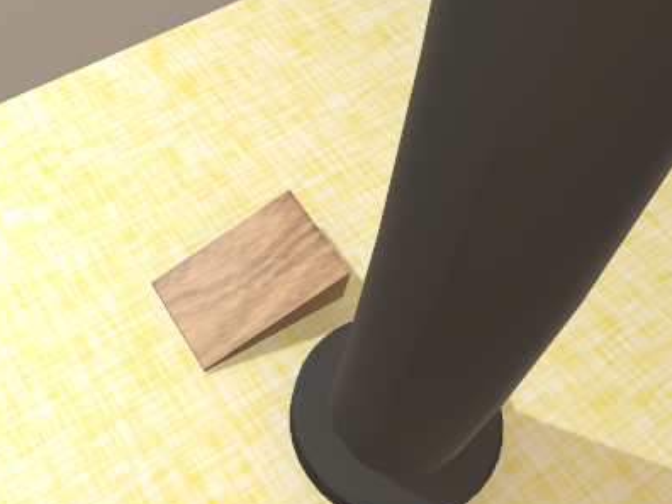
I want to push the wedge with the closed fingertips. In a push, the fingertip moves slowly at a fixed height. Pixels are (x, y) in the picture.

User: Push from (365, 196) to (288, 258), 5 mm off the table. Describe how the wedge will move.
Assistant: It slides along with almost no turn.
